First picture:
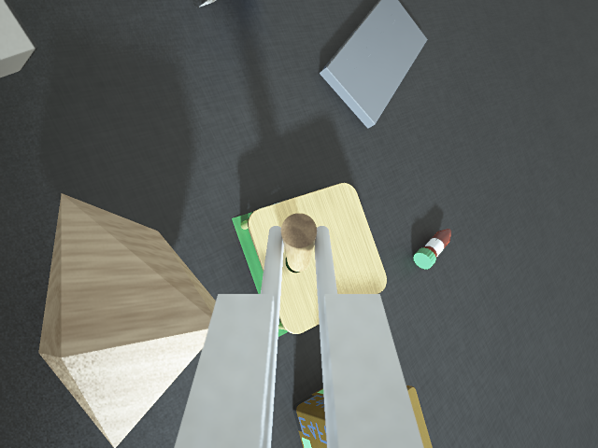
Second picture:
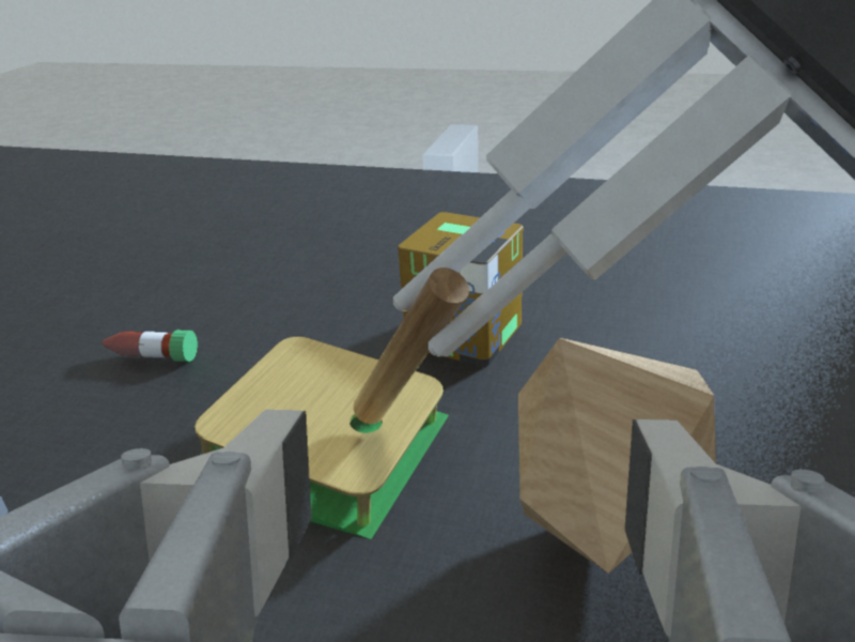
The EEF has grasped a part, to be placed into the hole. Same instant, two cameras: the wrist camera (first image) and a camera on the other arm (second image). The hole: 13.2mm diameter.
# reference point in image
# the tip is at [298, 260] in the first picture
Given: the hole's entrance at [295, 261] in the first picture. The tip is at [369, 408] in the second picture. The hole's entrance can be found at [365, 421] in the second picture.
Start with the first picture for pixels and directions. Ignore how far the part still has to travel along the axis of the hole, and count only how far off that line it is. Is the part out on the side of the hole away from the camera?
No

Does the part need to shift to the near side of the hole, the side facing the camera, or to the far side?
far

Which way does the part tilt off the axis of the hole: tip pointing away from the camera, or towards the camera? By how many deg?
away, 26°

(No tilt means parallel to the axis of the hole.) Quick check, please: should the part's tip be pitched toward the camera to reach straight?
Yes

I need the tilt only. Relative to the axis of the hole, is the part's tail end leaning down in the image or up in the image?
up
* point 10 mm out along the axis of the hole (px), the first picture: [303, 260]
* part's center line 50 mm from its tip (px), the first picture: [298, 245]
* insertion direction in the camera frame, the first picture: [-0.45, 0.16, 0.88]
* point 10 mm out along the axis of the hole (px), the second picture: [366, 402]
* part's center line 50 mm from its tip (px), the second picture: [412, 342]
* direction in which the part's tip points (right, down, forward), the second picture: [-0.35, 0.53, 0.77]
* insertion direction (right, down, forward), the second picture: [-0.07, 0.83, 0.56]
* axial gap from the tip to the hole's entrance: 8.1 mm
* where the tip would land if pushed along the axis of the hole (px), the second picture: [368, 424]
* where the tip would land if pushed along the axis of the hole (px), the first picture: [292, 261]

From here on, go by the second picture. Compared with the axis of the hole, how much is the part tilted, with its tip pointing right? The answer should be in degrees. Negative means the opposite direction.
-16

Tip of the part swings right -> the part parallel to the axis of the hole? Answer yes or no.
yes
